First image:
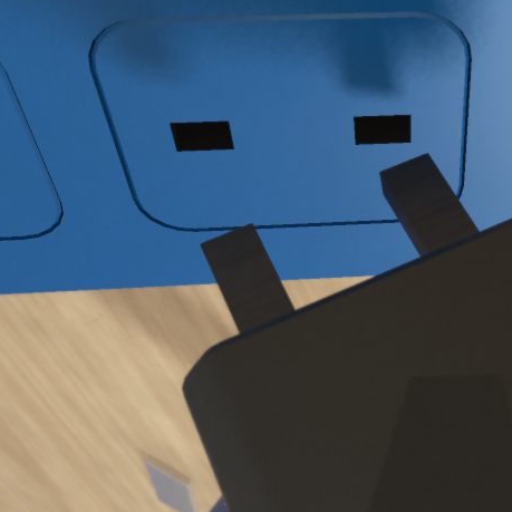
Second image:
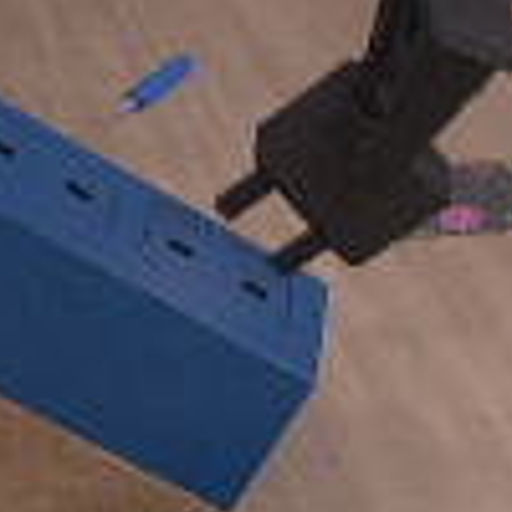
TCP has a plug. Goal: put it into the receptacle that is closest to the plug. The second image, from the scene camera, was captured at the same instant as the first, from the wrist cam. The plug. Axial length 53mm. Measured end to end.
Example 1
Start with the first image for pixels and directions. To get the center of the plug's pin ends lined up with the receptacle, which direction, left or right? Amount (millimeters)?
Left, 2.9 mm
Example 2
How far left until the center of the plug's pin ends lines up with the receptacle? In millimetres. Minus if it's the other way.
2.9
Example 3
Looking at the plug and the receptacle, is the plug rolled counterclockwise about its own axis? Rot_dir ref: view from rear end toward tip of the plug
Yes
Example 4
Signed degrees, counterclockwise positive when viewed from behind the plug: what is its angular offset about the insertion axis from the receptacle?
+6
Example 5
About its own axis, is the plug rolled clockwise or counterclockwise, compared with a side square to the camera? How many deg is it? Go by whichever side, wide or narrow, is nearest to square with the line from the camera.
Clockwise, 9°
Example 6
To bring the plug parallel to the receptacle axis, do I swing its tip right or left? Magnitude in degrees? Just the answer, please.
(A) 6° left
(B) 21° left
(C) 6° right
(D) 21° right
D
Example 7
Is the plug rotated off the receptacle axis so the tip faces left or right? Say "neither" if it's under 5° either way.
Left
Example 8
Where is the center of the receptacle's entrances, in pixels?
(293, 133)
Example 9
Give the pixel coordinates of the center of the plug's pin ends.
(318, 205)
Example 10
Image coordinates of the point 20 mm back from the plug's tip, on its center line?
(388, 333)
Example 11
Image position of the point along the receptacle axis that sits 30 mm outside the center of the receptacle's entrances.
(292, 330)
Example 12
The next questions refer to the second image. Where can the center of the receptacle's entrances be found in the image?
(217, 269)
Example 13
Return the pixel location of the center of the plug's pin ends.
(249, 239)
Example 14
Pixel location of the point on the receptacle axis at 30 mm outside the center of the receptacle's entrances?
(272, 180)
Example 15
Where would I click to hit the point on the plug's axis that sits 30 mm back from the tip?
(337, 177)
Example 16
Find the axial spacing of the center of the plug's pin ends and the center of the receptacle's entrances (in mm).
12.1 mm
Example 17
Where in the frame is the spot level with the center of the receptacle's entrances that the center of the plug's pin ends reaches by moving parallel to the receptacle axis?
(227, 274)
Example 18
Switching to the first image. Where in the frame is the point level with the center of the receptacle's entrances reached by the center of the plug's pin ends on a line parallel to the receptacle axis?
(316, 133)
